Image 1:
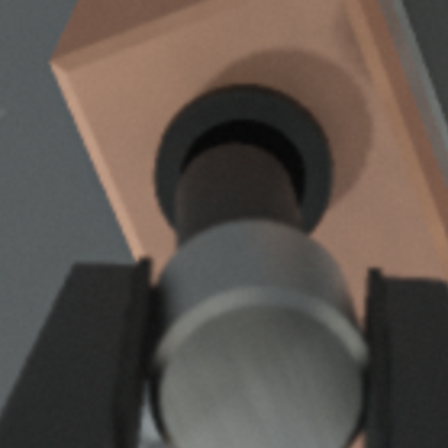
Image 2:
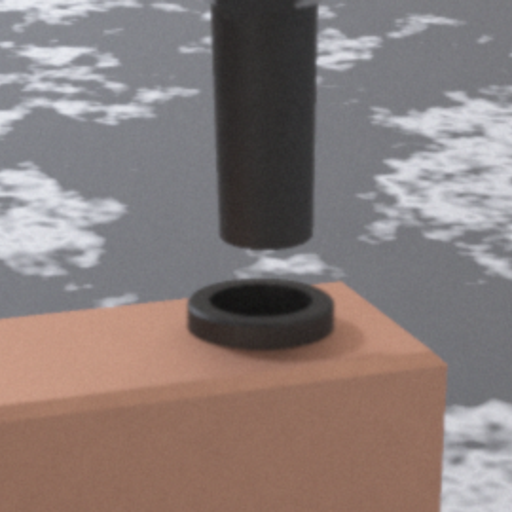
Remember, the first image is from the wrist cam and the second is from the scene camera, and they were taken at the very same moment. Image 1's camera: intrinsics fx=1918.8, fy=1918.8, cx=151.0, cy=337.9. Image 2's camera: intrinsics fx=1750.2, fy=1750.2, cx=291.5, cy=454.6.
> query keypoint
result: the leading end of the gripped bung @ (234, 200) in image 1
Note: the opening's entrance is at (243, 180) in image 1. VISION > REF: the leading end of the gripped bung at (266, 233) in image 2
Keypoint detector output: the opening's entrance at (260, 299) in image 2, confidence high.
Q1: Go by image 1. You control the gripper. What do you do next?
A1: Tilt the gripped bung's tail end 4° left, pivoting on its leading end. Move the gripped bung 0.7 mm right and 0.6 mm farther from the camera. Then guide it straight in.
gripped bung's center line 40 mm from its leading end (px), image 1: (257, 366)
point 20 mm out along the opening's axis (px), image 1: (237, 247)
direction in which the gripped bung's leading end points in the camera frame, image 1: [0.00, -0.39, 0.92]
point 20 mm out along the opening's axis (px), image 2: (261, 140)
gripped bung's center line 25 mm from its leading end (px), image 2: (264, 29)
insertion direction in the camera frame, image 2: [-0.01, 0.92, 0.40]
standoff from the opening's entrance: 8.3 mm
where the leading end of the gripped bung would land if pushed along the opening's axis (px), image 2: (266, 298)
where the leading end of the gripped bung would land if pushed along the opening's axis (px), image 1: (237, 174)

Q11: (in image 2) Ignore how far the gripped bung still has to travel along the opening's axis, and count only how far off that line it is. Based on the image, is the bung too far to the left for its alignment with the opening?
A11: No

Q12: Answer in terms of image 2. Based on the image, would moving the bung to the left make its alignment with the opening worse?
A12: No

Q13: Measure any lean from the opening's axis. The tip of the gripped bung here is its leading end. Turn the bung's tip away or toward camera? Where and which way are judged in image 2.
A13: toward
